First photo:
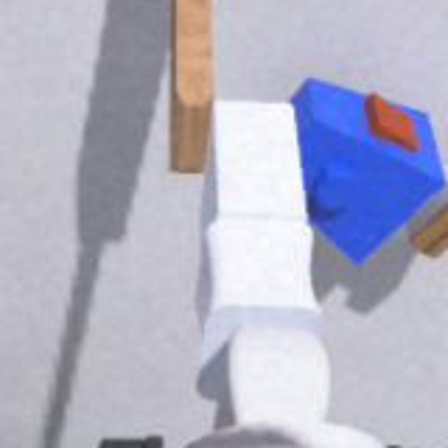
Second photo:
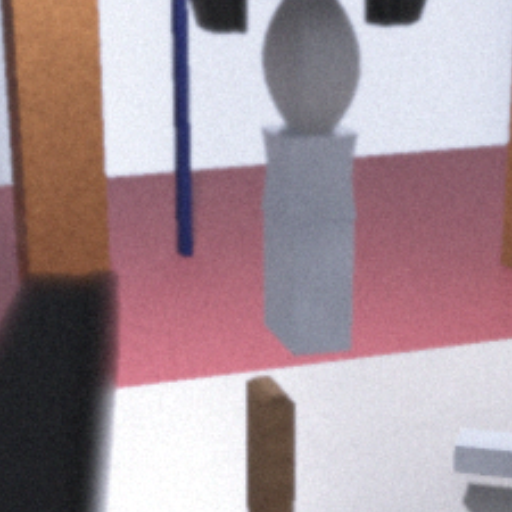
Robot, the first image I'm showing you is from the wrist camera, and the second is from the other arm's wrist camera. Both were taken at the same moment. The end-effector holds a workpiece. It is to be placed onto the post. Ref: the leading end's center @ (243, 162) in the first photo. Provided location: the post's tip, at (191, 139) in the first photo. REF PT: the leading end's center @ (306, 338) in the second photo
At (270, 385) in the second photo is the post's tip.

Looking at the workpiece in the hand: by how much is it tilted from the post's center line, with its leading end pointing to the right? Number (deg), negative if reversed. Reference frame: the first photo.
0

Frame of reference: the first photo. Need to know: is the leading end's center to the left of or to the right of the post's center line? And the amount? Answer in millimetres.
6.0 mm right

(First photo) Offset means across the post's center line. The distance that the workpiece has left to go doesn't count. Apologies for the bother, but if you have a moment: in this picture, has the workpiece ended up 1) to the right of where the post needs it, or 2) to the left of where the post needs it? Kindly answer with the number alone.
1
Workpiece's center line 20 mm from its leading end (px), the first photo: (251, 285)
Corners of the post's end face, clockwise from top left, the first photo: (185, 105), (204, 105), (196, 171), (178, 170)
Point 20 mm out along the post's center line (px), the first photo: (192, 253)
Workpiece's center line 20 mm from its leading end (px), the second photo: (307, 200)
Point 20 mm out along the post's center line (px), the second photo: (270, 249)
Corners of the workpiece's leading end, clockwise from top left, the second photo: (263, 326), (318, 321), (352, 351), (293, 356)
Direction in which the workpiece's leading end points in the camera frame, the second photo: [0.03, 0.95, 0.32]
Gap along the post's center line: 6.1 mm
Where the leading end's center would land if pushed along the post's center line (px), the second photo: (306, 378)
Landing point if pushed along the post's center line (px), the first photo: (241, 130)
